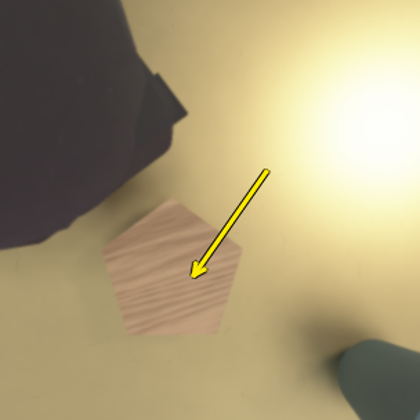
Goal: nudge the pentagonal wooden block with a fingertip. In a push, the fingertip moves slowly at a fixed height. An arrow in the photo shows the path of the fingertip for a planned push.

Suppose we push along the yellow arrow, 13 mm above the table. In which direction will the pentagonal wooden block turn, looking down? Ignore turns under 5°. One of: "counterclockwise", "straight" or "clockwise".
clockwise
